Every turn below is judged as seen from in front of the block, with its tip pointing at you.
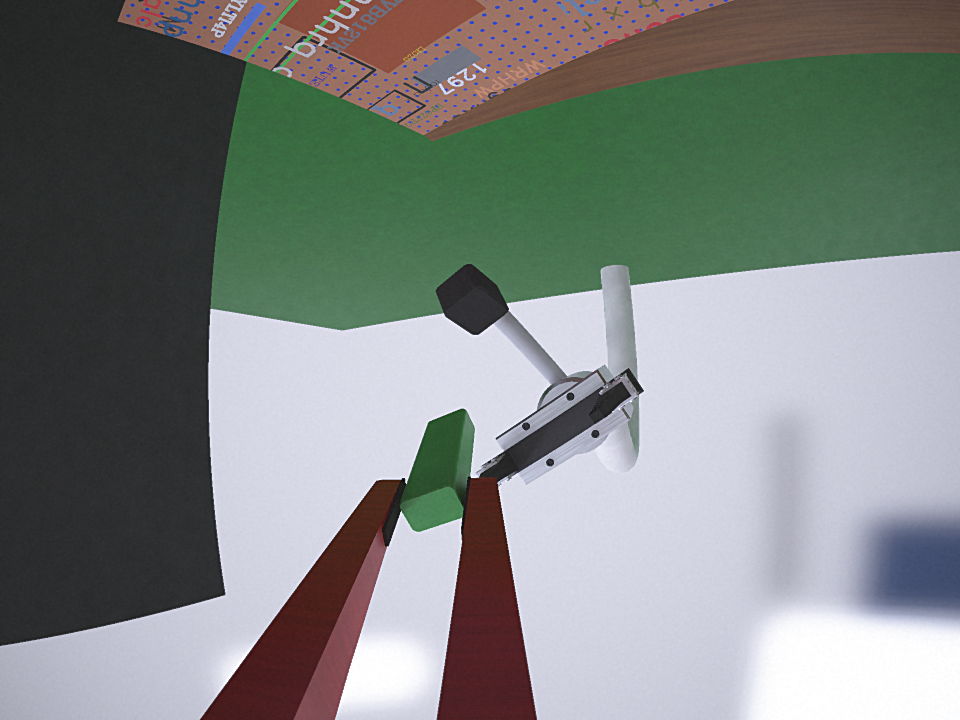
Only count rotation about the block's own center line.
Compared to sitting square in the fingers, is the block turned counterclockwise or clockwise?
clockwise
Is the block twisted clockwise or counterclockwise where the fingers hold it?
clockwise
